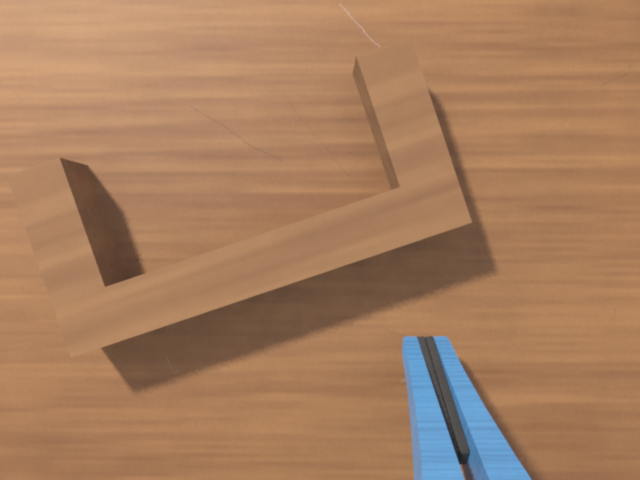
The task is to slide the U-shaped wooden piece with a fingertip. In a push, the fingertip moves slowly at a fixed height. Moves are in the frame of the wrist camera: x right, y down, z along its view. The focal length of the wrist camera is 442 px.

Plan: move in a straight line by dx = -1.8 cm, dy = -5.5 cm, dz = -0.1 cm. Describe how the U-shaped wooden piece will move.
It slides, and turns counterclockwise by about 25° (seen from above).

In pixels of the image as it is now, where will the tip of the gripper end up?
[357, 140]

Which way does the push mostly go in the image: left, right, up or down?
up

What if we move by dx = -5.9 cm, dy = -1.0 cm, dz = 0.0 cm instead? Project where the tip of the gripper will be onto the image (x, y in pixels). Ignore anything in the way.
[208, 306]
